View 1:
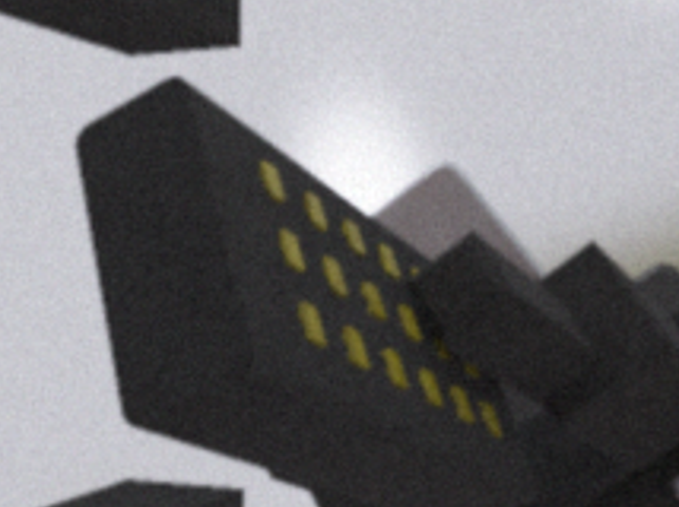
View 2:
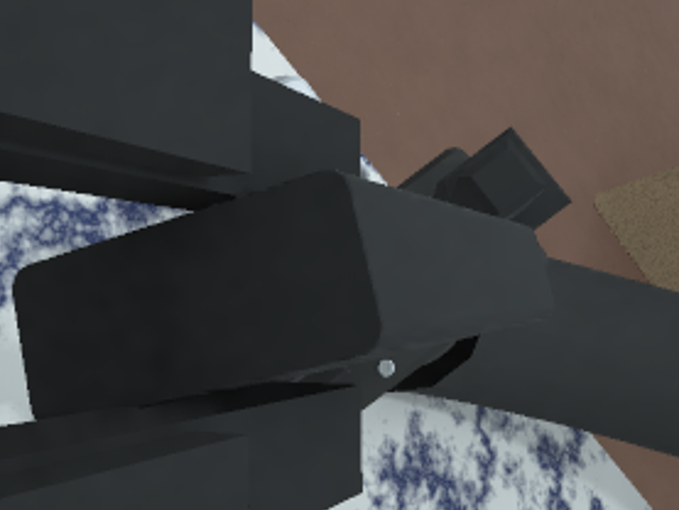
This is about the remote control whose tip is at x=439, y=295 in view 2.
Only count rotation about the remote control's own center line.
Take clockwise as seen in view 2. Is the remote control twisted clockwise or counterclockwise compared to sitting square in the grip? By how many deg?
counterclockwise, 13 deg
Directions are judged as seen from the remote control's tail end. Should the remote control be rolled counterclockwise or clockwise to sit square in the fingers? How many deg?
clockwise, 13 deg
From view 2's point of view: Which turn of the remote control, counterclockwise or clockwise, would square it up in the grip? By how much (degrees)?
clockwise, 13 deg
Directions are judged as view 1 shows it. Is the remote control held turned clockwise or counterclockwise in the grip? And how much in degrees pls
clockwise, 13 deg
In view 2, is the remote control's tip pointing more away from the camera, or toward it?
away
